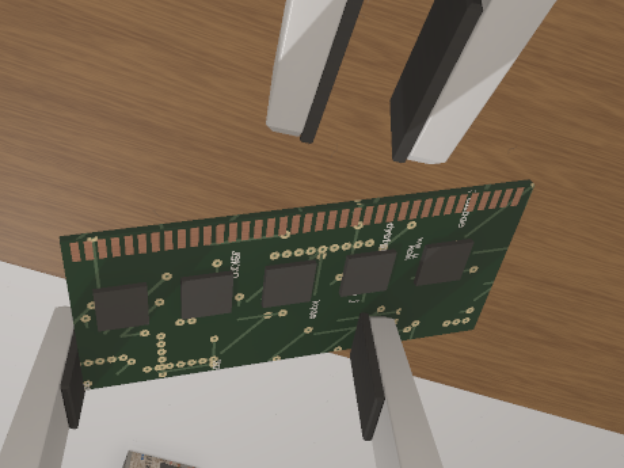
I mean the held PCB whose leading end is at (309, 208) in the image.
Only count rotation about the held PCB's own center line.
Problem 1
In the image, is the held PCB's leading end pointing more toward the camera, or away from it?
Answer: toward
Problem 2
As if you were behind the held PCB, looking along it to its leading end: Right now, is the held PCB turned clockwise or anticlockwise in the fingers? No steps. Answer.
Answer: clockwise
